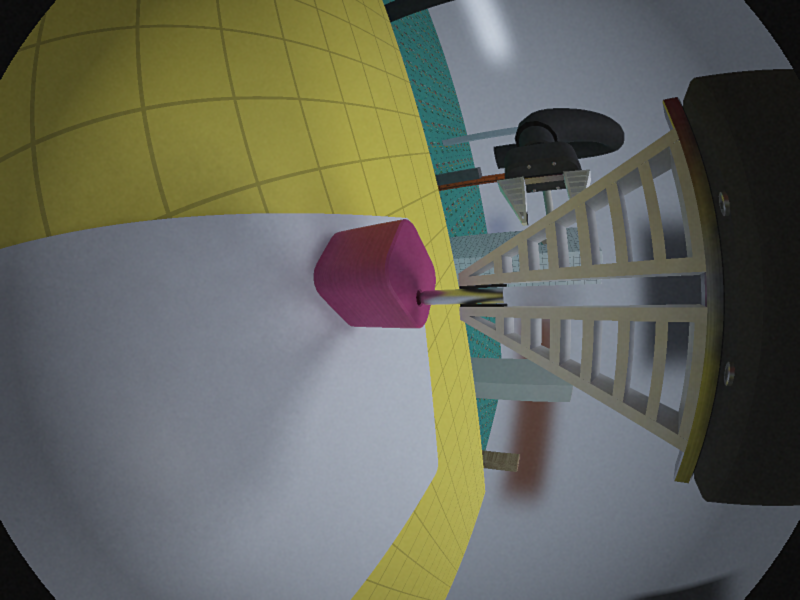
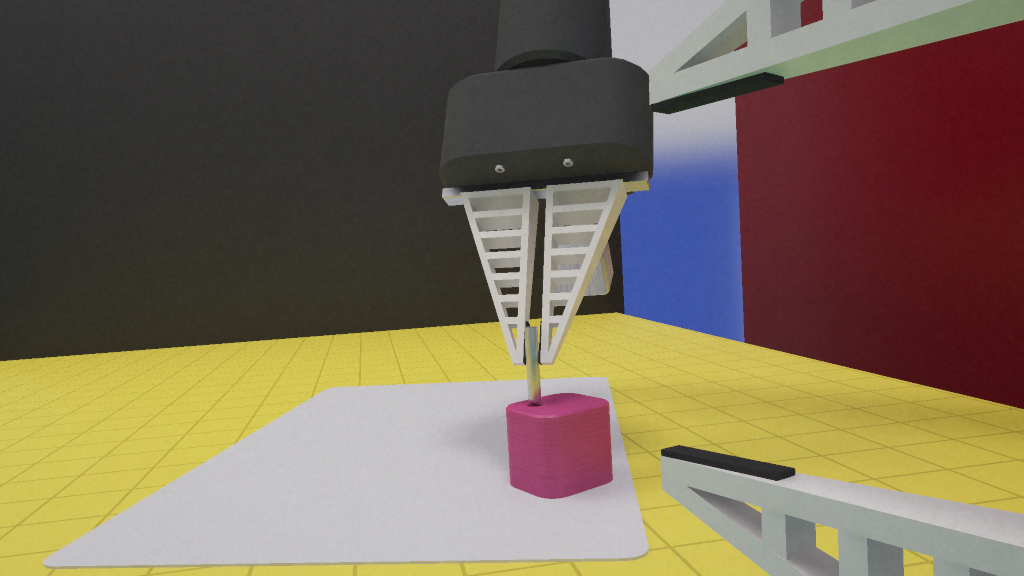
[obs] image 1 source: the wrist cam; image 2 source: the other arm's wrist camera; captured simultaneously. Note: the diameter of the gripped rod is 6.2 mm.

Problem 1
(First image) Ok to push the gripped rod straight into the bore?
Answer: Yes. It's lined up and straight, so guide it straight in.
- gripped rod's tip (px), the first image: (420, 297)
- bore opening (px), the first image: (420, 298)
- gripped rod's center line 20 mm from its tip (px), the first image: (465, 296)
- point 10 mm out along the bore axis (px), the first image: (441, 297)
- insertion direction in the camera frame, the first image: [-0.88, 0.03, 0.48]
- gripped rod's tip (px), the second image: (535, 404)
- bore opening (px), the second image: (534, 404)
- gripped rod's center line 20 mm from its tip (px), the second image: (532, 361)
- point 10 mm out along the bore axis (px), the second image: (533, 383)
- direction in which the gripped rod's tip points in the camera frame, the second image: [0.06, 1.00, 0.07]
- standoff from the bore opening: 0.2 mm
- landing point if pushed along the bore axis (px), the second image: (535, 404)
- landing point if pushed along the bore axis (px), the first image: (419, 297)
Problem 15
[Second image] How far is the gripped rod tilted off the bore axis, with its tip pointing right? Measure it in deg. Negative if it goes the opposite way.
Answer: 0
